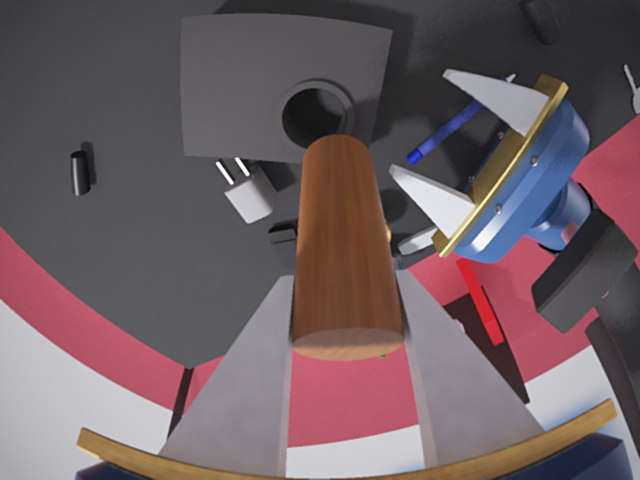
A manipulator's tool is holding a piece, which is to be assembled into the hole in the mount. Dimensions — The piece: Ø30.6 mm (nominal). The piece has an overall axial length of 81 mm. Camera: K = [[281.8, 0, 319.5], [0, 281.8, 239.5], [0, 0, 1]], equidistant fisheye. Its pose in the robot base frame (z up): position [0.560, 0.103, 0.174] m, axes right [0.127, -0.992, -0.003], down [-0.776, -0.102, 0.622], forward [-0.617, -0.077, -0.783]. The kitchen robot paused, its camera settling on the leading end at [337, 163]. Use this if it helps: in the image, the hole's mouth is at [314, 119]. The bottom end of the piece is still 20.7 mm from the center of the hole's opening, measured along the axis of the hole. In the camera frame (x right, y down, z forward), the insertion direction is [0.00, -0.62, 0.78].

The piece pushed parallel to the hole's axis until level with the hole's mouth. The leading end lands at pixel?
[335, 148]
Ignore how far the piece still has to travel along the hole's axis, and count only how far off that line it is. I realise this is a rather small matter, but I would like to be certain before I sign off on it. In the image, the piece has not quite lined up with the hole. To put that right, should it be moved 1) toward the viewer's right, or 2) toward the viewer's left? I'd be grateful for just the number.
2
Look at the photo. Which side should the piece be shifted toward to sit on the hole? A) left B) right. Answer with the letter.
A
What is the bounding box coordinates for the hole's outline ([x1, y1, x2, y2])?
[281, 87, 347, 149]
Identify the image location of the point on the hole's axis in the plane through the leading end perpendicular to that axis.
[313, 131]
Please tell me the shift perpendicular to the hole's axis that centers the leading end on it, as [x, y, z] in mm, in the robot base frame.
[13.7, 12.2, 0.0]
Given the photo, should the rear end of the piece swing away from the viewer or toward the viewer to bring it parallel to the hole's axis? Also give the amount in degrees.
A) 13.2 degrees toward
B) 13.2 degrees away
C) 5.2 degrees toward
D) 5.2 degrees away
A
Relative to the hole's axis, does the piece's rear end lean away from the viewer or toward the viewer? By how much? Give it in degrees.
away, 13.2 degrees
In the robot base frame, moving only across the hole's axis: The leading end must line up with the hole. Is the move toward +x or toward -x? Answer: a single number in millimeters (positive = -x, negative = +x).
-14
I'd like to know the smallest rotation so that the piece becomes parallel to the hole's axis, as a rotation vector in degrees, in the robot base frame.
[-2, 13, 0]
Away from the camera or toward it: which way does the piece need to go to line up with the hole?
toward
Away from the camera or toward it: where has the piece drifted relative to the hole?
Away from it
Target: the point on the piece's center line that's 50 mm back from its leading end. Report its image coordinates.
[343, 255]
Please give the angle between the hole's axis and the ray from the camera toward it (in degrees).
14.1 degrees
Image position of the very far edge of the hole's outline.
[316, 149]
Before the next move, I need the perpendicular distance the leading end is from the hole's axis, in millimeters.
18 mm
